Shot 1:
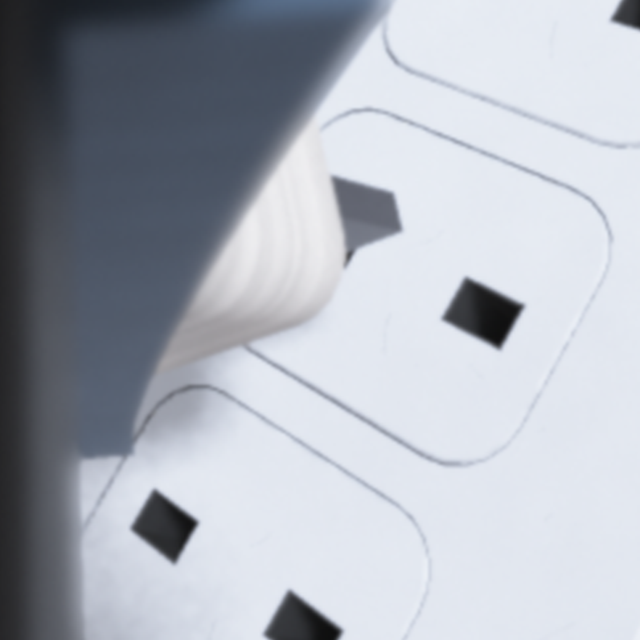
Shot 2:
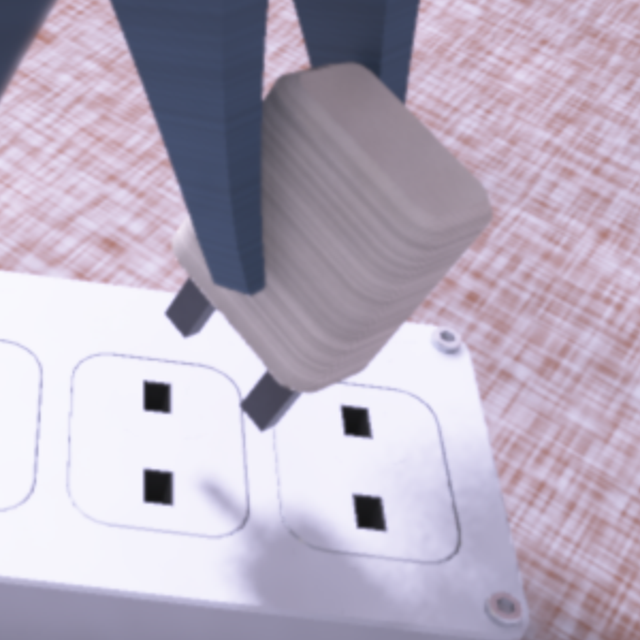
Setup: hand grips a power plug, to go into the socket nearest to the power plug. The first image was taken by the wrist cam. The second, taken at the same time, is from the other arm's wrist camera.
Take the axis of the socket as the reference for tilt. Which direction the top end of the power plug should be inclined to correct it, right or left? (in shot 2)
It should be inclined to the left.
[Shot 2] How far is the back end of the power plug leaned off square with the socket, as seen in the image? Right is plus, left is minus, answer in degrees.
15°
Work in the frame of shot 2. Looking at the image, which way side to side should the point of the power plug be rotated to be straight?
Right
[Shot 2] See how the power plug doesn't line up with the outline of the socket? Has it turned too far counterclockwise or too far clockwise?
counterclockwise
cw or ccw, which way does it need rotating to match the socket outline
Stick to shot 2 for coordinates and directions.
cw
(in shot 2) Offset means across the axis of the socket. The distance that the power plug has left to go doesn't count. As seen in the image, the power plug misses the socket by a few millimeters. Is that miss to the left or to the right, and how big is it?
To the right, 7 mm
